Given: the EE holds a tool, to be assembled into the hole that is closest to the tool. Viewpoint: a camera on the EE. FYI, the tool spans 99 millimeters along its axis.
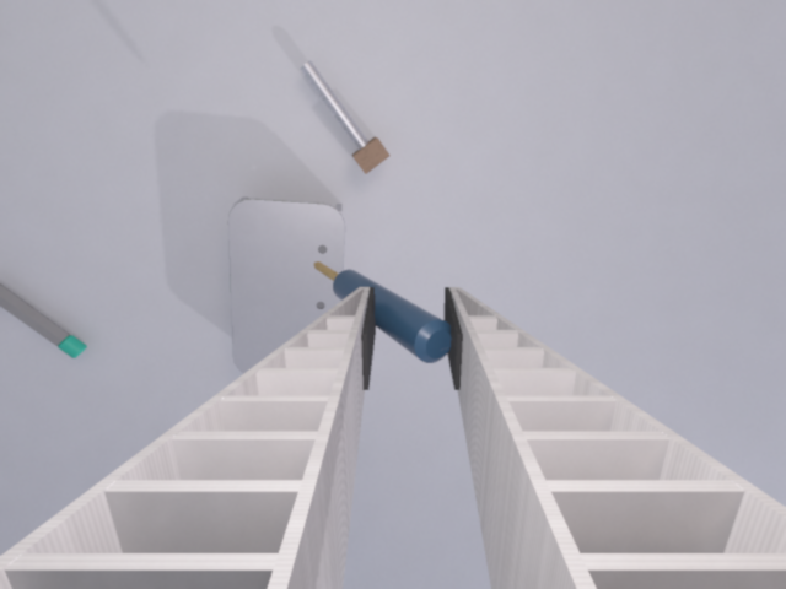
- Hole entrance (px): (322, 249)
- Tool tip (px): (314, 263)
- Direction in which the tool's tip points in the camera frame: [-0.47, -0.26, 0.84]
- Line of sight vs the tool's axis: 21 deg

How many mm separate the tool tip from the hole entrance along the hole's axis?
Unclear from nearly end-on: probably 14 to 38 mm. A look from the side would settle it.
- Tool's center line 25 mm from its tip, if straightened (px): (310, 281)
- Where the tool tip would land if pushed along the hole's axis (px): (317, 247)

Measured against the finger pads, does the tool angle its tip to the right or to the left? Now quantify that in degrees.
Left, 28 deg

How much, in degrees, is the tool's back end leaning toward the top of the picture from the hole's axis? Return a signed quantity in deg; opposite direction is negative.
+3

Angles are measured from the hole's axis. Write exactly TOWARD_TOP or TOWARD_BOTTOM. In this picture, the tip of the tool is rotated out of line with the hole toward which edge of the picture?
TOWARD_BOTTOM

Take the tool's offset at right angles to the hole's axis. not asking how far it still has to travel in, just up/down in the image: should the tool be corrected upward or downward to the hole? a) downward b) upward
a

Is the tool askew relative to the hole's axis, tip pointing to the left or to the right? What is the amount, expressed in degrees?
Left, 21 deg

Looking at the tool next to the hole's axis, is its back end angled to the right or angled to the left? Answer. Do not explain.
Right

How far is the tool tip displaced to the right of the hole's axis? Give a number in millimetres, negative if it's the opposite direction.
-2

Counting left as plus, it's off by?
2 mm
